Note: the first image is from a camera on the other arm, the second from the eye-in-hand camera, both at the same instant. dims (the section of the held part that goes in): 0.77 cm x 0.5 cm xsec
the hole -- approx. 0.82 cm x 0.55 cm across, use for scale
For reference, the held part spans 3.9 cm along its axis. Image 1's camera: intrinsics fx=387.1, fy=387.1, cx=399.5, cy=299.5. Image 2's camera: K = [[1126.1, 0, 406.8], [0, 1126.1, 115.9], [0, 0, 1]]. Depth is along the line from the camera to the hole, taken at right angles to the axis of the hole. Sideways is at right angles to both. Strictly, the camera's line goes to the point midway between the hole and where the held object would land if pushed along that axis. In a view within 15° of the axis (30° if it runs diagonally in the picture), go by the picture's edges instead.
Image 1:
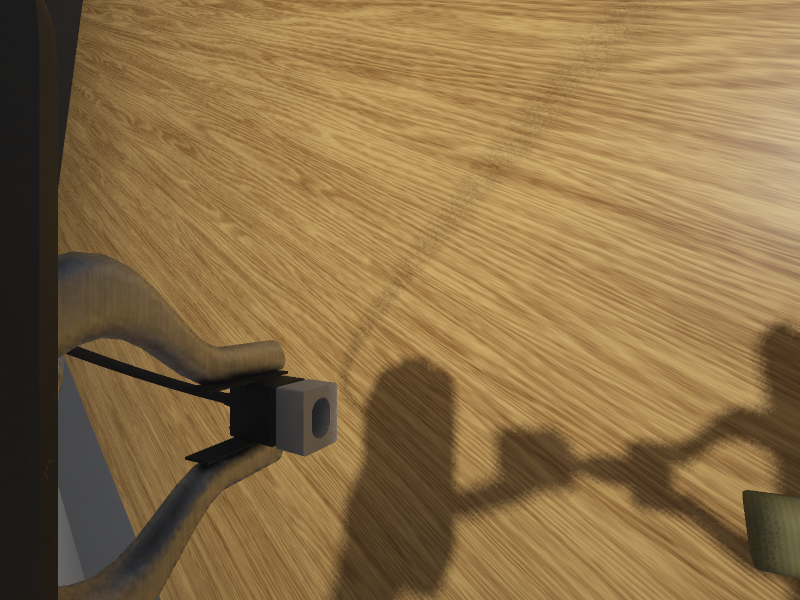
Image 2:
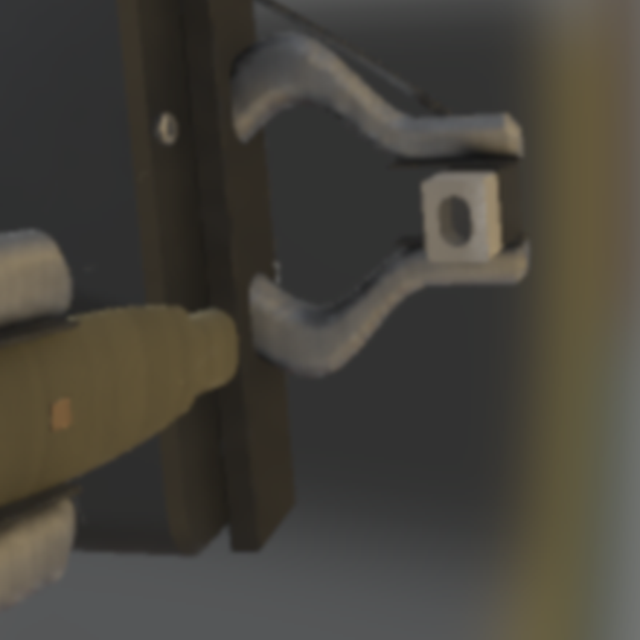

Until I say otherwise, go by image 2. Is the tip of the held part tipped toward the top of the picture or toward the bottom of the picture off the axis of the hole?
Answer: down
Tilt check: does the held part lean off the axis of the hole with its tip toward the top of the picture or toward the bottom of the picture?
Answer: down
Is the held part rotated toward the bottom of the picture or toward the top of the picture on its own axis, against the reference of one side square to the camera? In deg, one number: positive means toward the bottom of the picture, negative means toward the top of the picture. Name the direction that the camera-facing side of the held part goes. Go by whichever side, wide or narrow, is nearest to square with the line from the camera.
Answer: 20.1
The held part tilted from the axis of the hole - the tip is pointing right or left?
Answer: right
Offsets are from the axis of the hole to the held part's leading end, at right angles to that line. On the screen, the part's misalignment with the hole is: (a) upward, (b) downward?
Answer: (b) downward
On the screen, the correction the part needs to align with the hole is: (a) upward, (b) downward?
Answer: (a) upward
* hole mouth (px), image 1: (321, 417)
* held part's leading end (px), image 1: (748, 528)
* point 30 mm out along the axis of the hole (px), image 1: (458, 445)
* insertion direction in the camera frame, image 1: [-0.86, 0.00, 0.51]
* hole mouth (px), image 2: (455, 221)
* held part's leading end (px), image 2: (217, 346)
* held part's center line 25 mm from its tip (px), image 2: (47, 405)
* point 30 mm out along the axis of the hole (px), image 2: (388, 265)
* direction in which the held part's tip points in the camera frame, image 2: [0.41, -0.01, 0.91]
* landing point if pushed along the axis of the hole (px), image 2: (419, 222)
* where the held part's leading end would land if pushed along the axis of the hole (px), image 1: (299, 426)
